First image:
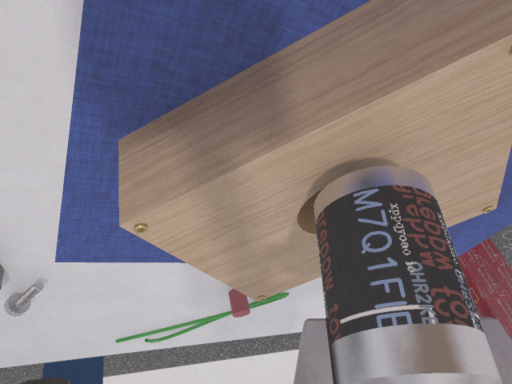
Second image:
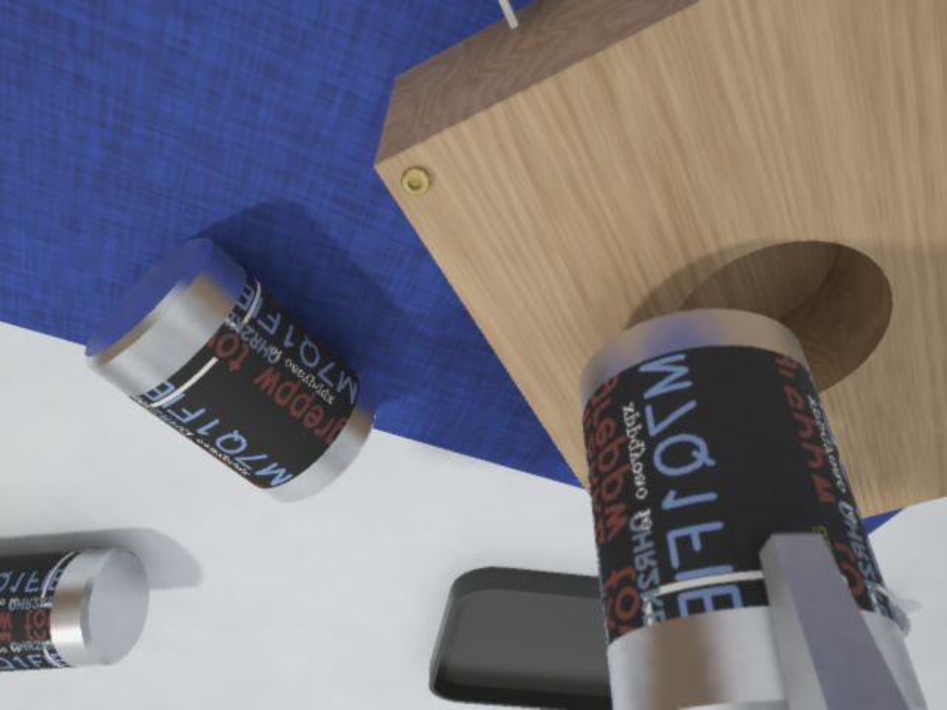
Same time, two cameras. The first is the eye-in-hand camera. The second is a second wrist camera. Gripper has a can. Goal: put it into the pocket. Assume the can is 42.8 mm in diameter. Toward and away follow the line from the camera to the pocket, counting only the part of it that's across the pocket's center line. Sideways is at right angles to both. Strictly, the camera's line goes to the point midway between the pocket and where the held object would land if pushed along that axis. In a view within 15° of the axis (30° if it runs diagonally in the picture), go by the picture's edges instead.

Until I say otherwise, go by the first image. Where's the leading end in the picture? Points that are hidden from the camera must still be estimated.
(370, 199)
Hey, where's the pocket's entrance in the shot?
(347, 207)
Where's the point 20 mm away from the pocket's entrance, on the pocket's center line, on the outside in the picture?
(364, 246)
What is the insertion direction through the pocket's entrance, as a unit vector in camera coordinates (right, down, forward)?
[-0.22, -0.79, 0.58]
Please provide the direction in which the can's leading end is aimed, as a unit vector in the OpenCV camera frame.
[0.00, -0.81, 0.59]
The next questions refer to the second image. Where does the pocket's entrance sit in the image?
(776, 333)
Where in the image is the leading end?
(685, 370)
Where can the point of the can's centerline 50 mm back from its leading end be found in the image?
(743, 630)
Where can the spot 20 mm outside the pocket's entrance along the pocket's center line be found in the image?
(810, 400)
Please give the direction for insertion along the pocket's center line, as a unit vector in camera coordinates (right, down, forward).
[0.01, -0.65, 0.76]
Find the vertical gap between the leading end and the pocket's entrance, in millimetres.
11 mm
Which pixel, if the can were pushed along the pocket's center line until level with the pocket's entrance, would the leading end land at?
(673, 334)
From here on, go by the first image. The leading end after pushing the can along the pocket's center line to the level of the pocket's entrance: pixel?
(359, 176)
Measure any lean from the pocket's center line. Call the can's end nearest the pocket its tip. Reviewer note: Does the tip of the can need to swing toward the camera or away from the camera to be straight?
The tip needs to swing 6° toward the camera.
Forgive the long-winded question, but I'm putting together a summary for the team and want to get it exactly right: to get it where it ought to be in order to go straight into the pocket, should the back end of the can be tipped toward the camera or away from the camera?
Away
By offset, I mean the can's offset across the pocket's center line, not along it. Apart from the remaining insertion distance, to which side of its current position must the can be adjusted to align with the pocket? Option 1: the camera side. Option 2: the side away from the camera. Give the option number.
2
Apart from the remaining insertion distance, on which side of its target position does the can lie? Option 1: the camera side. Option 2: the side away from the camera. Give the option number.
1
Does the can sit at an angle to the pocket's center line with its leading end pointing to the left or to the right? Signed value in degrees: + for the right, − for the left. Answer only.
11
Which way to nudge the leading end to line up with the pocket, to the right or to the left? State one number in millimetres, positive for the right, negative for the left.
-10
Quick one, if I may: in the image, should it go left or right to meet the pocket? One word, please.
left
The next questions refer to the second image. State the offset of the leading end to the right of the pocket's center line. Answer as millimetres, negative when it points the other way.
-19
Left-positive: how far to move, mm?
-19 mm
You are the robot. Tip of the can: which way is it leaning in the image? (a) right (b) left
a
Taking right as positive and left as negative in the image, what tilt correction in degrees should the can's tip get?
-6°
